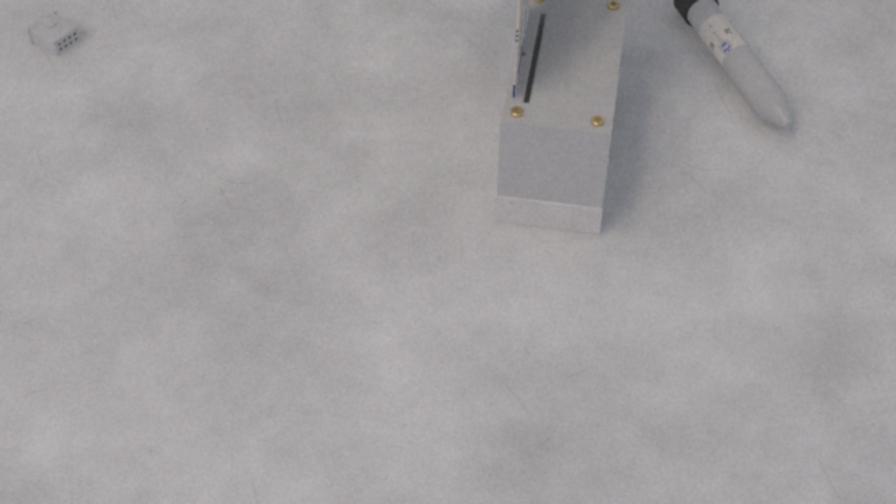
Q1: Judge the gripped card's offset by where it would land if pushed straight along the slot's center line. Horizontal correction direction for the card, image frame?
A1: right
